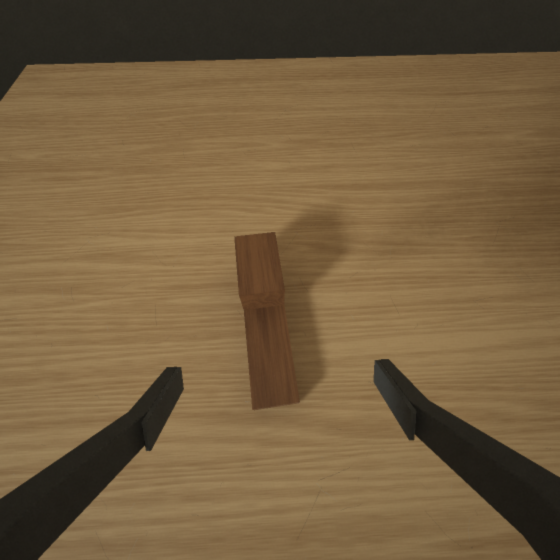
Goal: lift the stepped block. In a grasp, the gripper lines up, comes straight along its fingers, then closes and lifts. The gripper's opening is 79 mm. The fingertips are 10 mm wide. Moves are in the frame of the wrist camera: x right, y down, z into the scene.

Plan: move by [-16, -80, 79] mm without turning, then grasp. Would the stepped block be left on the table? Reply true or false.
true

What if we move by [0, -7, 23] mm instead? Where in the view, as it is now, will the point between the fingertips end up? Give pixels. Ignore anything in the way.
[279, 345]

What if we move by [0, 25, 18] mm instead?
[278, 412]
